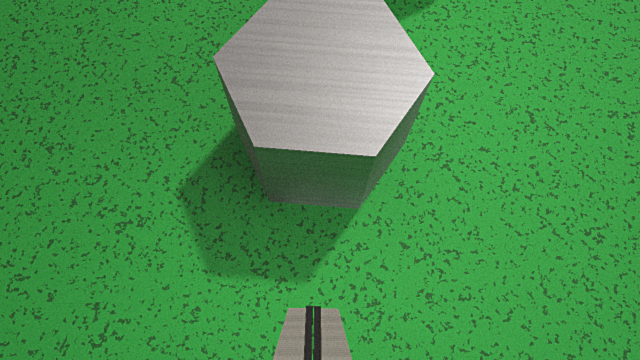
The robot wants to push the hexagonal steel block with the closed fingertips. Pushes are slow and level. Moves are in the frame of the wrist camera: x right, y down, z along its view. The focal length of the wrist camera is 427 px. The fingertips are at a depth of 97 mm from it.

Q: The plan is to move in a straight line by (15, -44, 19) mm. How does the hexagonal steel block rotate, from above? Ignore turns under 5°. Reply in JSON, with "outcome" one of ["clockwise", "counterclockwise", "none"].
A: {"outcome": "counterclockwise"}

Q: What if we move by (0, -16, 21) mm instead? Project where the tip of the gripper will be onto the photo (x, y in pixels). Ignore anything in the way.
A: (314, 238)

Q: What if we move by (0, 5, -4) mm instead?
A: (312, 349)

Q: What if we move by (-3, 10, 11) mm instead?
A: (300, 344)

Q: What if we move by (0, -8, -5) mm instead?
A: (312, 290)

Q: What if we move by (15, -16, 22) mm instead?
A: (367, 238)
